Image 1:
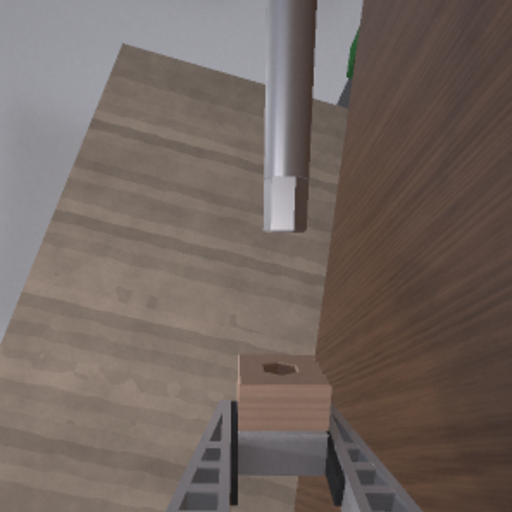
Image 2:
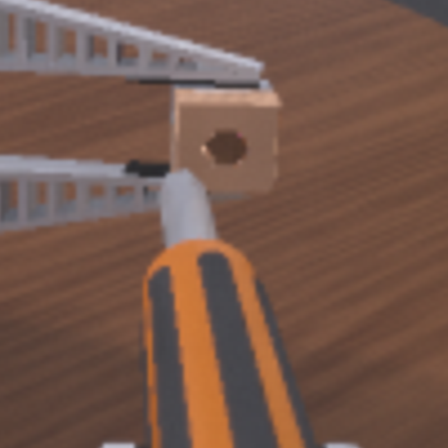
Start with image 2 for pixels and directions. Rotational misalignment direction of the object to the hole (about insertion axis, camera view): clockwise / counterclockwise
counterclockwise

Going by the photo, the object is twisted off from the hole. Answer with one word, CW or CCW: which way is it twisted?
CCW

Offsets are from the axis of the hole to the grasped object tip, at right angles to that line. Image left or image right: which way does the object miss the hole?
Image left

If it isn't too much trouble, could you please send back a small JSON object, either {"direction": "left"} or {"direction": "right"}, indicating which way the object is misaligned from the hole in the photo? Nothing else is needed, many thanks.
{"direction": "left"}

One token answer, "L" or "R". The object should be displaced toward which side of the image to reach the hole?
R

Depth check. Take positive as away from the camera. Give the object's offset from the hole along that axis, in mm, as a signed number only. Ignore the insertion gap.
-5

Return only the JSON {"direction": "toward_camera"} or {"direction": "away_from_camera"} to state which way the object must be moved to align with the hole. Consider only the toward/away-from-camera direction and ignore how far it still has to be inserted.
{"direction": "away_from_camera"}

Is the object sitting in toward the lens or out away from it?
in
